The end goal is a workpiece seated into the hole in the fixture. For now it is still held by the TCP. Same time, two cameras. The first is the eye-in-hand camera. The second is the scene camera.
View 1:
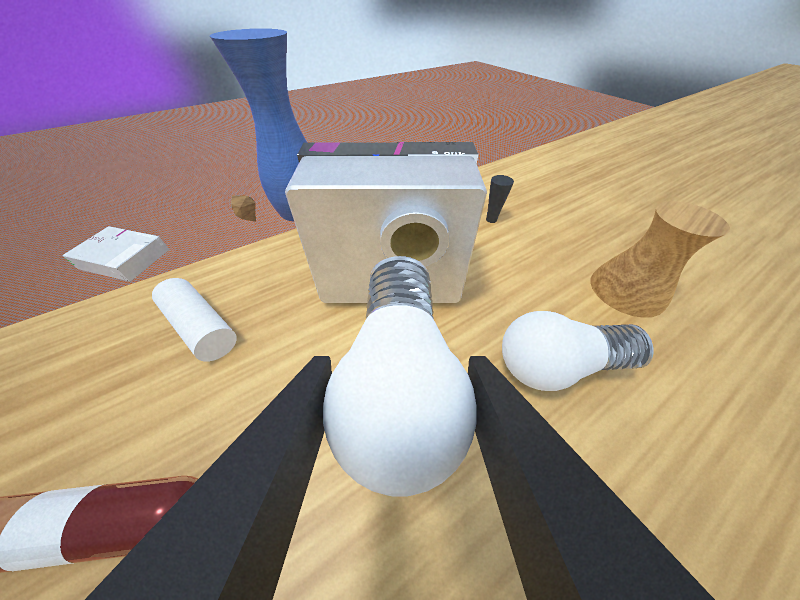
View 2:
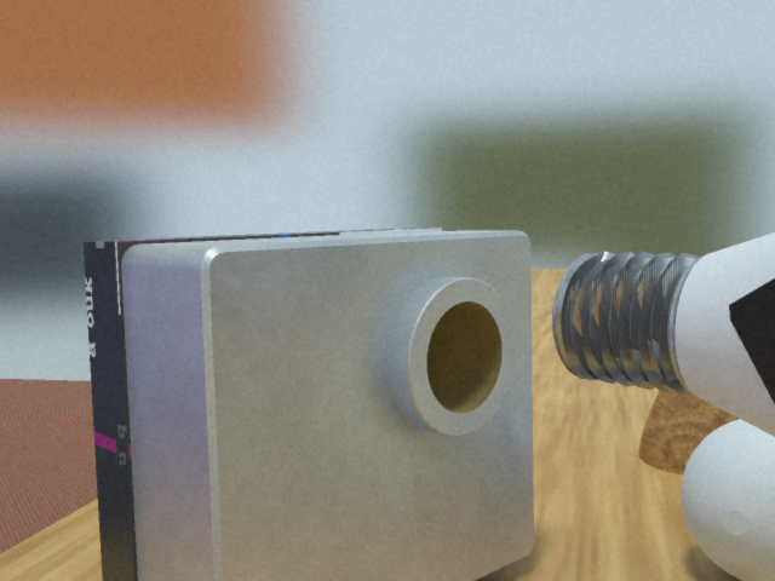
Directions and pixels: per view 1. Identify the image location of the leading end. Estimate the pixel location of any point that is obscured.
(399, 277)

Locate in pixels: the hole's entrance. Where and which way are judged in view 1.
(414, 243)

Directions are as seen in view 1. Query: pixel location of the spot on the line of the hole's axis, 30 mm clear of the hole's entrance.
(416, 282)

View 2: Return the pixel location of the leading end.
(587, 315)

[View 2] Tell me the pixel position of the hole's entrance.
(466, 357)

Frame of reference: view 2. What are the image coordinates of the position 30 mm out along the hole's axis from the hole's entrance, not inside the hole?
(569, 372)

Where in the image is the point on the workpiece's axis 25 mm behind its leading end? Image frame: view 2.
(706, 325)

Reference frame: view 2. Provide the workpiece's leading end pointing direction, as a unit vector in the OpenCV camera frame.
[-0.68, -0.05, 0.73]

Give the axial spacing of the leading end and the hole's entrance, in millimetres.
40.2 mm

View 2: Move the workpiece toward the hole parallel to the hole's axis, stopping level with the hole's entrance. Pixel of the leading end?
(441, 303)

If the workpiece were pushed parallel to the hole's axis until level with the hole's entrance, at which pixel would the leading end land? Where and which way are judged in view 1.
(399, 222)

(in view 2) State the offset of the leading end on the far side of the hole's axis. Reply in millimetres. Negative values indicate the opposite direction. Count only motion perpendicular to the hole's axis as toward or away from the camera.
-10.7

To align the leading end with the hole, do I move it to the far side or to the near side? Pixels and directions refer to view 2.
far side

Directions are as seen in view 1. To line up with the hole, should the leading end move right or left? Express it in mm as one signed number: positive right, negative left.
+7.7

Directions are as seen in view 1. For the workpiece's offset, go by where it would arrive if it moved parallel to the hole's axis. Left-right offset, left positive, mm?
7.7 mm
